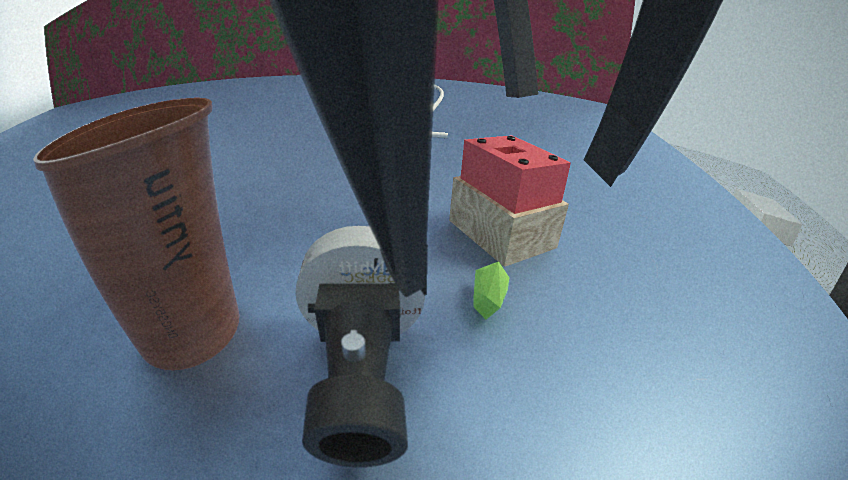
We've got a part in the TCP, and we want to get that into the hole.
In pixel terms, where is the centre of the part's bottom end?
(522, 95)
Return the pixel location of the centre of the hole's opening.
(509, 149)
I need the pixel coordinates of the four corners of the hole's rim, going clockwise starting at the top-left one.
(492, 147), (513, 145), (526, 151), (505, 153)
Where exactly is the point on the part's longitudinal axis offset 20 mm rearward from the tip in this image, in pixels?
(517, 48)
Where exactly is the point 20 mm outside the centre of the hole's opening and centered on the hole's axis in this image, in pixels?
(515, 103)
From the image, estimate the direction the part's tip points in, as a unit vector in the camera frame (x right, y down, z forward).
[0.16, 0.87, 0.47]
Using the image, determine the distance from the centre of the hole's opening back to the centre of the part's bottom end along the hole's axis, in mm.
23.2
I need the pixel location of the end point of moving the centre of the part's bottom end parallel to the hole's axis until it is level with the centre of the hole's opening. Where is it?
(515, 147)
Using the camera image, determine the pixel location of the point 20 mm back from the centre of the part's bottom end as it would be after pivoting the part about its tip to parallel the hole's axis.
(528, 48)
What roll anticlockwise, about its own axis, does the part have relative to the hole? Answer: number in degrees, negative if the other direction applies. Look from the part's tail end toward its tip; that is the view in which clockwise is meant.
-2.9
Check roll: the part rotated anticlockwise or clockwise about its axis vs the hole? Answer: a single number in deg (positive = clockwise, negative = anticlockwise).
2.9
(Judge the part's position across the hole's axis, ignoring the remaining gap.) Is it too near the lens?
No
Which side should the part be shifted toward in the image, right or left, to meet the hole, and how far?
Left, 2.3 mm
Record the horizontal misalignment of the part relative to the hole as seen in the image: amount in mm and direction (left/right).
2.3 mm right
